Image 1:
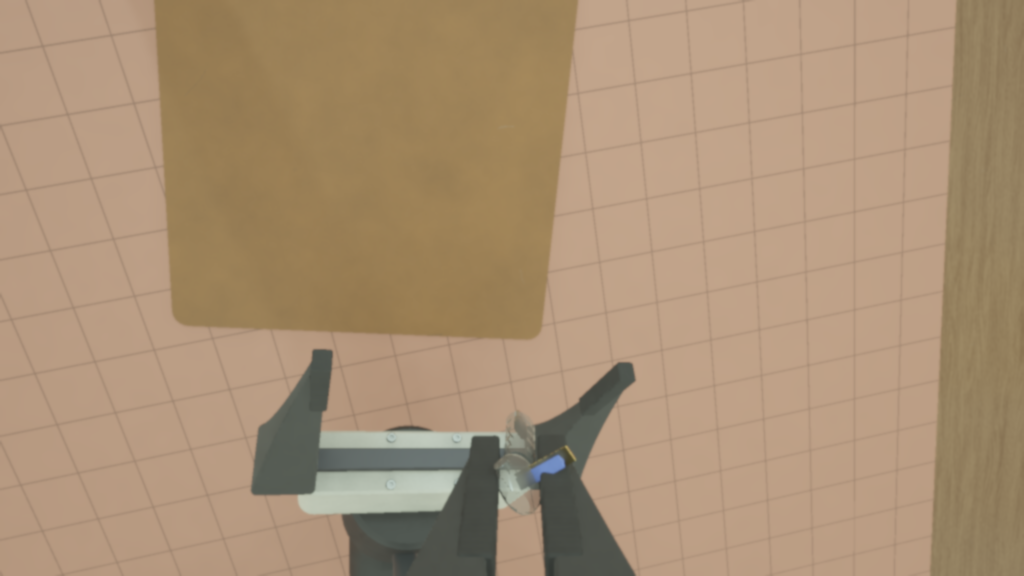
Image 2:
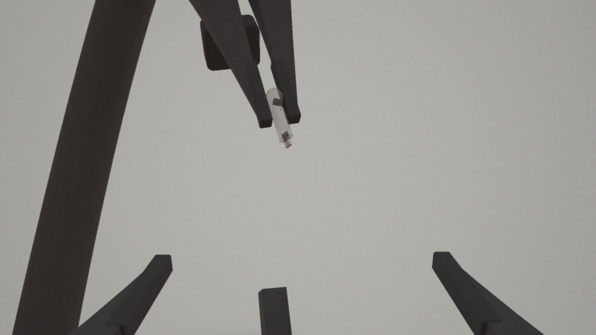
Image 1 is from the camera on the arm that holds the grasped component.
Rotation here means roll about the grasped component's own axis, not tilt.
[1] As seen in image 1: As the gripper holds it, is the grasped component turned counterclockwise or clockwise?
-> Counterclockwise

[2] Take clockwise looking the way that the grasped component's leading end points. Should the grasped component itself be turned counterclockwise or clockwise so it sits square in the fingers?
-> Clockwise

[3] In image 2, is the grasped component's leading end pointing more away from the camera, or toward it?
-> Toward

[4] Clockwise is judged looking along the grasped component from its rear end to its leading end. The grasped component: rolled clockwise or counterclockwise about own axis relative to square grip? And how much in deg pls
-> Counterclockwise, 32 deg

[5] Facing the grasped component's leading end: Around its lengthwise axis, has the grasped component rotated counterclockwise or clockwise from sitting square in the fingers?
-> Clockwise
